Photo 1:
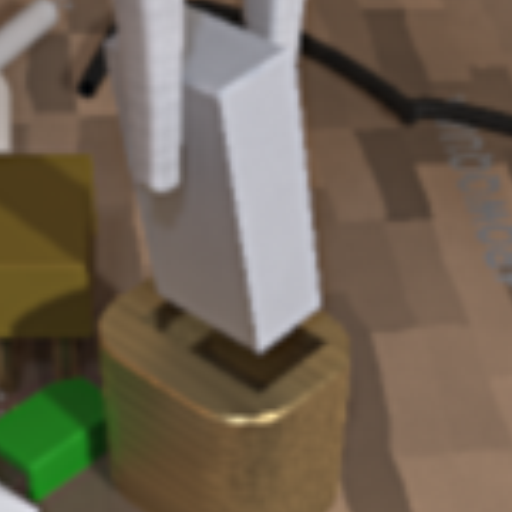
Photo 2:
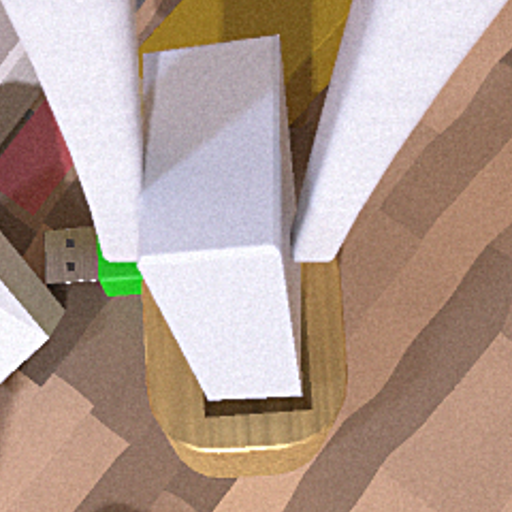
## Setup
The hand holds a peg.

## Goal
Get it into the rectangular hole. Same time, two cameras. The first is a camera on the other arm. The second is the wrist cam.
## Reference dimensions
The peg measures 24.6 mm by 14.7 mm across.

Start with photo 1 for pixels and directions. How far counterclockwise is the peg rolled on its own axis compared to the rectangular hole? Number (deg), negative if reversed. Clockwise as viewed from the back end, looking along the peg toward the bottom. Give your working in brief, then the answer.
Across its bottom, its midline runs from x=210, y=323 to x=265, y=282
Matched to the rectangular hole, that would run from x=212, y=324 to x=264, y=282
So it's rolled about 3° clockwise
Answer: -3
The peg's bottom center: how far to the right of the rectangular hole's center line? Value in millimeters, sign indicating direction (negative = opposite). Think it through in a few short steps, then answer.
Bottom at x=238, y=302, rectangular hole at x=233, y=330
Gap along the axis ≈ 6.5 mm
Pushed straight in, it lands at x=238, y=332
Its miss has a component of 5.0 px right
Scale that way ≈ 5.77 px/mm
Offset = 5.0 / 5.77 = 0.9 mm
Answer: 0.9
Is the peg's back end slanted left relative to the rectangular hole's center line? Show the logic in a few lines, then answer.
Bottom at x=238, y=302
30 mm back along its center line: x=213, y=148
If it were straight, that would be at x=239, y=146
The difference has a component of 26.6 px left
At about 6.55 px/mm, that's 26.6 / 6.55 = 4.1 mm
Its back end leans asin(4.1 / 30) = 8° that way, so its bottom points right
Answer: Yes
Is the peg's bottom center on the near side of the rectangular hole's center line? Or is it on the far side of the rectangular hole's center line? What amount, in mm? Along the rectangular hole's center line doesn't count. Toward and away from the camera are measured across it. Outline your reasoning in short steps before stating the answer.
Photo 1: bottom at x=238, y=302, rectangular hole at x=233, y=330
Photo 2: bottom at x=254, y=325, rectangular hole at x=253, y=332
Let g be the gap along the axis, d the offset away from photo 1's camera, and s the offset to the right in photo 1
s ≈ 0.9 mm
In photo 1 it looks 4.7 mm out along the axis: 0.77 g + 0.64 d = 4.7
In photo 2 it looks 0.3 mm across the axis (right is positive): 0.7 d + 0.71 s = 0.3
Solving: g = 6.5 mm, d = -0.5 mm
Answer: 0.5 mm to the near side
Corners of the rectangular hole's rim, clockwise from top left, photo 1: x=138, y=319, x=209, y=272, x=328, y=342, x=259, y=394
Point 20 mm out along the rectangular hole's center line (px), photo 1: x=233, y=234
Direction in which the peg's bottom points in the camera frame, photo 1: [0.08, 0.62, 0.78]
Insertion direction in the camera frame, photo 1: [-0.06, 0.64, 0.77]
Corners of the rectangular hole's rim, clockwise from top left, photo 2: x=195, y=257, x=301, y=247, x=312, y=409, x=204, y=417
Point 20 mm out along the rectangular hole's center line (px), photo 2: x=253, y=289
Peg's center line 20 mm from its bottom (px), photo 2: x=239, y=268
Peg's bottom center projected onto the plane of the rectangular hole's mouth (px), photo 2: x=254, y=337
